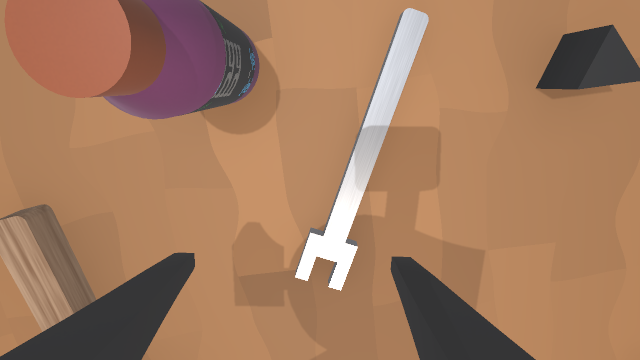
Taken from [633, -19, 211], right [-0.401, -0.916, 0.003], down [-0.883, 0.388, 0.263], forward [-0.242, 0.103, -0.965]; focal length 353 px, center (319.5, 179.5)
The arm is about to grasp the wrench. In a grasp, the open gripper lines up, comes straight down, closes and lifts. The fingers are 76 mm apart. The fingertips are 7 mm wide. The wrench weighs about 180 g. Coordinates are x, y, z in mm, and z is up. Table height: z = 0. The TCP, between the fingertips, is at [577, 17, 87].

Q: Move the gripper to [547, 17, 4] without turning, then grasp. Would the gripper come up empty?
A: No
